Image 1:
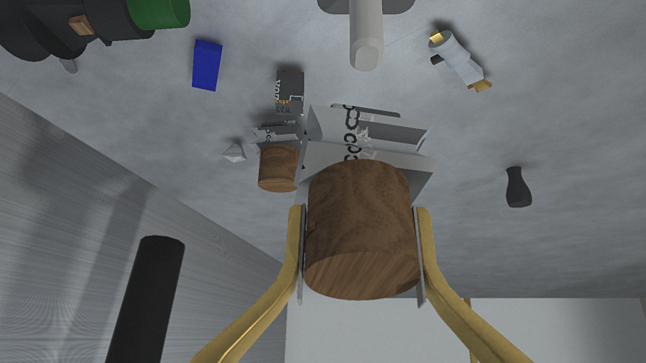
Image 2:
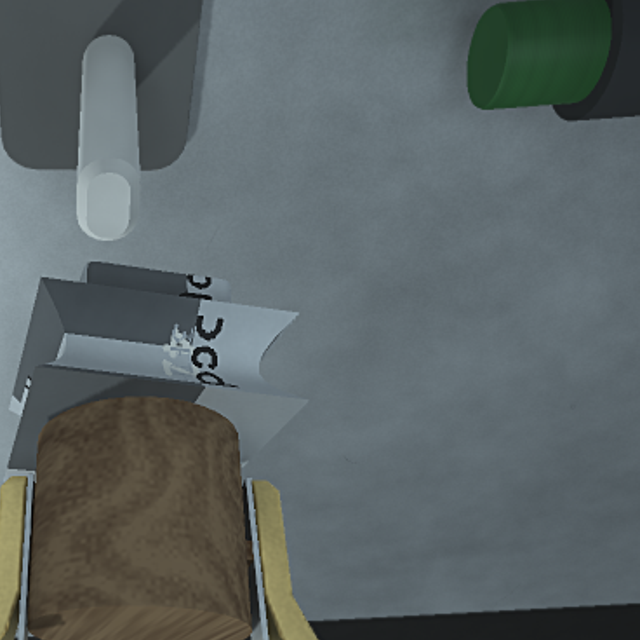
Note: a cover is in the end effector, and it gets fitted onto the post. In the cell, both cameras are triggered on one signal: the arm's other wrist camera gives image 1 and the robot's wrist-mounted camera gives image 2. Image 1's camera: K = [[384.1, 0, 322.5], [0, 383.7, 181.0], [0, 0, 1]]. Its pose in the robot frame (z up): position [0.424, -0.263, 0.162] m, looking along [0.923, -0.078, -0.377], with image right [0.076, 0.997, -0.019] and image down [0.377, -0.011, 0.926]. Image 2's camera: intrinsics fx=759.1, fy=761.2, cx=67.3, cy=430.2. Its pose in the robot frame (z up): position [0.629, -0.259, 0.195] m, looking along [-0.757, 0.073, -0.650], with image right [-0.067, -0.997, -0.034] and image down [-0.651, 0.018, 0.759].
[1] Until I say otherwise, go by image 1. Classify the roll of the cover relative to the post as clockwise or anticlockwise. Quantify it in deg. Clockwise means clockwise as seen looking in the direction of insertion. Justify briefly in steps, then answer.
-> Across its leading end, its midline runs from (322, 134) to (387, 143)
Matched to the post, that would run from (322, 138) to (388, 138)
So it's rolled about 11° clockwise
So: 11° clockwise

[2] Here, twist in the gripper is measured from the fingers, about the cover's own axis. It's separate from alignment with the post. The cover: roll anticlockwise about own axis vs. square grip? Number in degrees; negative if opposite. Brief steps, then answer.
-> Across its leading end, its midline runs from (322, 134) to (387, 143)
Square in the fingers, that would run from (322, 138) to (388, 138)
So it's rolled about 11° clockwise
So: -11

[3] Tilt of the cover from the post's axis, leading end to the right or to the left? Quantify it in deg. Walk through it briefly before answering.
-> Leading end at (355, 138)
50 mm back along its center line: (361, 273)
If it were straight, that would be at (357, 285)
The difference has a component of 4.6 px to the right
At about 3.5 px/mm, that's 4.6 / 3.5 = 1.3 mm
Its tail end leans asin(1.3 / 50) = 1° that way, so its leading end points to the left
So: 1° left

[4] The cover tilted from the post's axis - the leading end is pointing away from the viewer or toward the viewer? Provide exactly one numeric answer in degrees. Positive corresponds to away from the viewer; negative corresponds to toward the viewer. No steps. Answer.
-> +15
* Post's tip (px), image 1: (366, 59)
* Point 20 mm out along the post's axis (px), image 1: (368, 103)
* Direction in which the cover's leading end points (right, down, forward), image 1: [0.02, -0.80, 0.60]
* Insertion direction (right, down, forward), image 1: [0.02, -0.93, 0.38]
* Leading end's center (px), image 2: (136, 322)
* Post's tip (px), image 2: (108, 206)
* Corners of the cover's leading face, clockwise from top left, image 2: (86, 258), (233, 279), (175, 373), (54, 358)
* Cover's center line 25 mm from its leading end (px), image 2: (136, 457)
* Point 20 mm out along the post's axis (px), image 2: (108, 269)
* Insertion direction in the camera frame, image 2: [0.03, -0.76, 0.65]
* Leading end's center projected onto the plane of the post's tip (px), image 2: (131, 206)
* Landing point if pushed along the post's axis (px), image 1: (354, 59)

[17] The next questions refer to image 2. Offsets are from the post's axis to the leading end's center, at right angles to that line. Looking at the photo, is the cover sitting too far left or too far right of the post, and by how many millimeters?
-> Too far right, 4.7 mm

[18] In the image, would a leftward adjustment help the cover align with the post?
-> Yes
